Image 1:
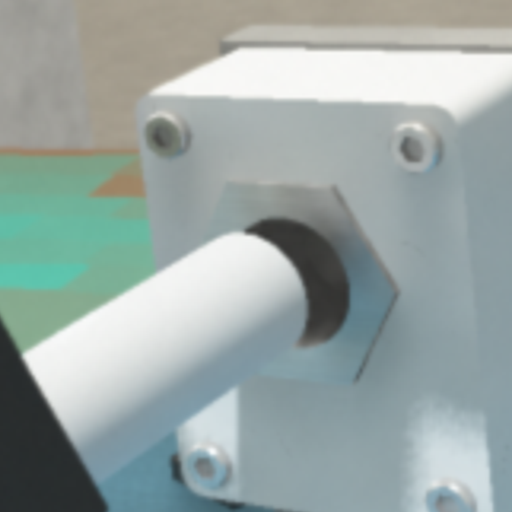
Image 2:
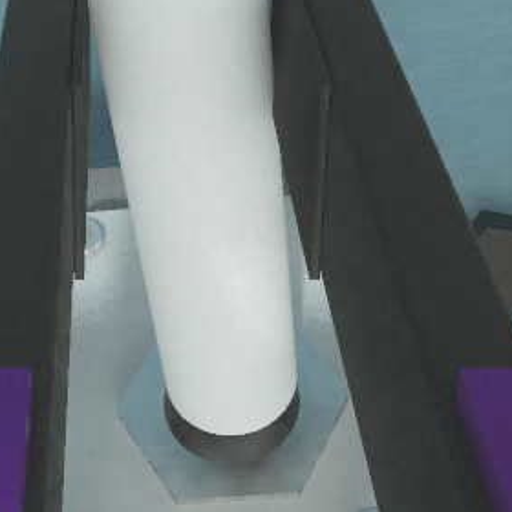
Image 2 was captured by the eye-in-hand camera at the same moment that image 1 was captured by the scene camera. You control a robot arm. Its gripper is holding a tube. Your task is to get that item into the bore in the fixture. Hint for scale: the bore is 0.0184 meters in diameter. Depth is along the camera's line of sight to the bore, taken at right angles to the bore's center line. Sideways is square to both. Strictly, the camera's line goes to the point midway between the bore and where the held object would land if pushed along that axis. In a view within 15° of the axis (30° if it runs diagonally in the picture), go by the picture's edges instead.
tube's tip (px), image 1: (249, 296)
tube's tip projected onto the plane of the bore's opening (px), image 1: (284, 273)
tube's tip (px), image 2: (231, 375)
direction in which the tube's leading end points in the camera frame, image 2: [0.13, 0.67, 0.73]
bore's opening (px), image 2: (231, 400)
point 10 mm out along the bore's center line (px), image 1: (249, 309)

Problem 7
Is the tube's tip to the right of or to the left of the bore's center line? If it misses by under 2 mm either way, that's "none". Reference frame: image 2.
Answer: none

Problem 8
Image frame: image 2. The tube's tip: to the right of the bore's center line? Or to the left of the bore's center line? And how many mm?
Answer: right, 0.5 mm
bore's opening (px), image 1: (288, 283)
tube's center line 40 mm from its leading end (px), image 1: (69, 413)

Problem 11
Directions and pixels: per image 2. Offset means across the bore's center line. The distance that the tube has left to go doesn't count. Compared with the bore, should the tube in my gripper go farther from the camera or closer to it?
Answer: It should go farther from the camera.

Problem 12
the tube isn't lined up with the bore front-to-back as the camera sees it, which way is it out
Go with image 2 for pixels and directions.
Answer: forward, toward the camera
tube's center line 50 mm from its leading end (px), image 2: (196, 132)
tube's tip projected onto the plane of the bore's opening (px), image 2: (236, 409)
